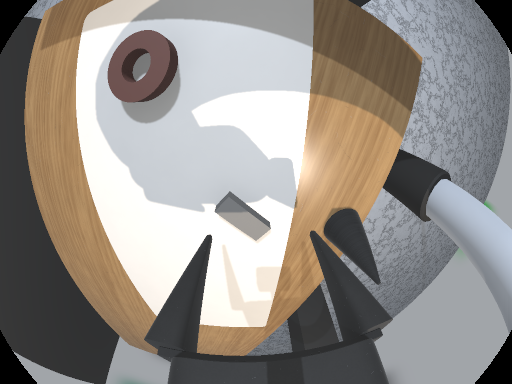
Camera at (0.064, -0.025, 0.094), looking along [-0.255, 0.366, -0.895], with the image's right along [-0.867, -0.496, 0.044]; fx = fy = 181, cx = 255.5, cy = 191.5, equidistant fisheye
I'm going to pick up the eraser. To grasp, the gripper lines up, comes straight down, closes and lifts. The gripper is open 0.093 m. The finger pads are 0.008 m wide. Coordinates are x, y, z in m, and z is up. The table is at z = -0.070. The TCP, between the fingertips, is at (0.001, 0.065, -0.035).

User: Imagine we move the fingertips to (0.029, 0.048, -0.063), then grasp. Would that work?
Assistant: No.

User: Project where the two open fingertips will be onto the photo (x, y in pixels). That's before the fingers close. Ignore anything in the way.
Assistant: (197, 196) and (290, 193)

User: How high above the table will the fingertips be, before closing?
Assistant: 0.007 m

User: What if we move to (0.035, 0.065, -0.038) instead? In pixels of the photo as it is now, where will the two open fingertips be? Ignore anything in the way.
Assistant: (179, 219) and (280, 218)

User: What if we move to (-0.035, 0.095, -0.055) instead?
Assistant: (233, 253) and (310, 249)

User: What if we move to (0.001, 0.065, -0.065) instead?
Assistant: (216, 219) and (302, 216)

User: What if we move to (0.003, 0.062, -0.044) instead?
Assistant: (212, 228) and (307, 224)
